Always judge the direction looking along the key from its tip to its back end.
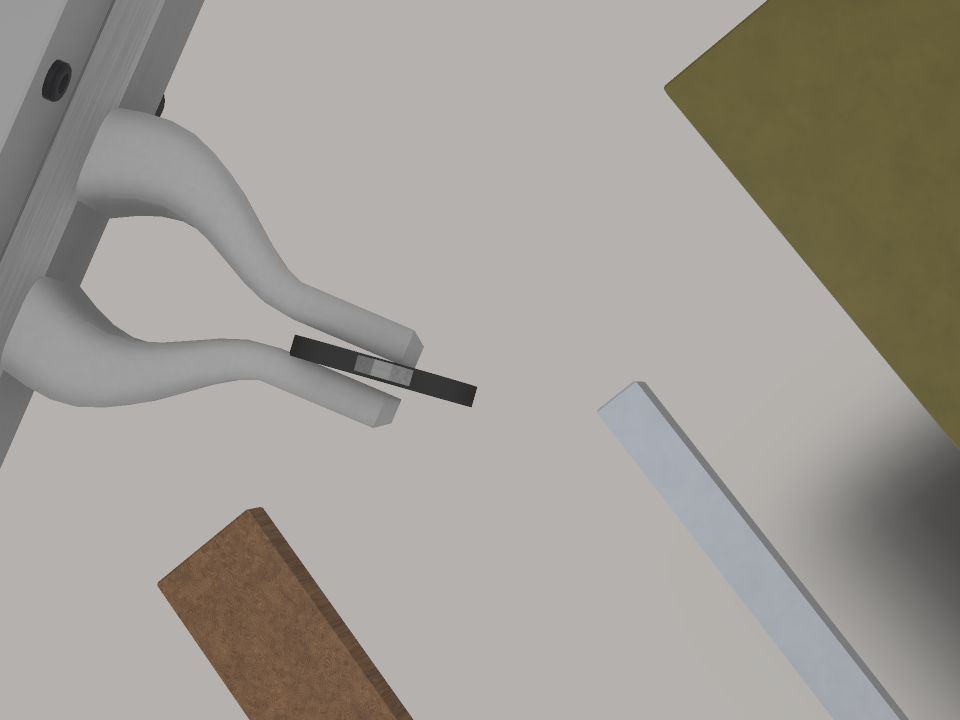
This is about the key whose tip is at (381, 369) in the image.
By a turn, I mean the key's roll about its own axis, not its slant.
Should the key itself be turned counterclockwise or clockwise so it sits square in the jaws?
Clockwise

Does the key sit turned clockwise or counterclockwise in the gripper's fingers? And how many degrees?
7° counterclockwise
